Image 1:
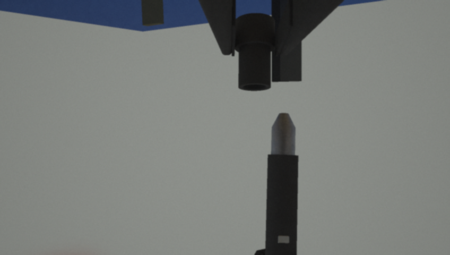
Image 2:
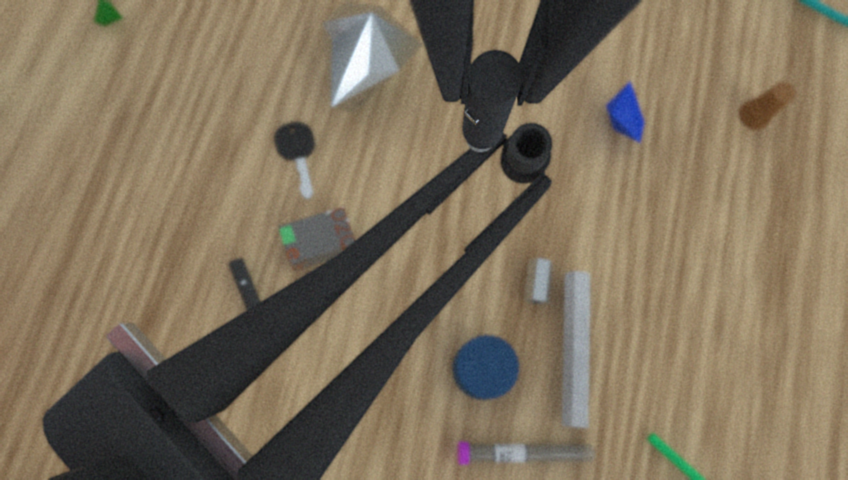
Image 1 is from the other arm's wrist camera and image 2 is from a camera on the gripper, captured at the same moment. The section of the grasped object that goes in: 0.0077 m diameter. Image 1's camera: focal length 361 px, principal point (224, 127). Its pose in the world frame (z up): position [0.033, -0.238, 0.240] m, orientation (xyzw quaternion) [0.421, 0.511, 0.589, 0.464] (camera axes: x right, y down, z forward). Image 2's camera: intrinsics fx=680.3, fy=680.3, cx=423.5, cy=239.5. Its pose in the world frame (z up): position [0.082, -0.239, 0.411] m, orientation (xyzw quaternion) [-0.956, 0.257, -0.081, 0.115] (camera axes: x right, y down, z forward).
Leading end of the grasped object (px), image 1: (283, 113)
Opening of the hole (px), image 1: (254, 87)
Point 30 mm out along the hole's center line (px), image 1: (254, 171)
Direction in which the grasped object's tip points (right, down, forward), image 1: [0.04, -0.99, 0.10]
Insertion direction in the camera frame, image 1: [0.01, -0.99, 0.12]
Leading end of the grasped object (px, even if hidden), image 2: (479, 140)
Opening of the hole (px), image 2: (531, 143)
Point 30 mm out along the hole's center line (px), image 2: (542, 115)
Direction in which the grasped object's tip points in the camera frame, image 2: [0.03, 0.07, 1.00]
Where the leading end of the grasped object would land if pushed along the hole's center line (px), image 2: (479, 149)
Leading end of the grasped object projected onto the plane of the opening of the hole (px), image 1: (283, 79)
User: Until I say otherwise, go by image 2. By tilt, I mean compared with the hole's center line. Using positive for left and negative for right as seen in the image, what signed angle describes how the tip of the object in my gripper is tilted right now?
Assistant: 2°
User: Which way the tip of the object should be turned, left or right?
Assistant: It should be turned to the right.
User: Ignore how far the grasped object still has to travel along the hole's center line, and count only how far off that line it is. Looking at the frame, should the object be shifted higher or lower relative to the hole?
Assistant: Higher
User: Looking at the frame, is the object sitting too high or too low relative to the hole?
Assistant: Too low
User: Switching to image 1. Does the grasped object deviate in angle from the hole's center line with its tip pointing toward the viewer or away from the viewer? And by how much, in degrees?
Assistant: Toward, 1°
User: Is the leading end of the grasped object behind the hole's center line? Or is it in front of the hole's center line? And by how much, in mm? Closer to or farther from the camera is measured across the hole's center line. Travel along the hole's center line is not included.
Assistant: In front, 10.3 mm
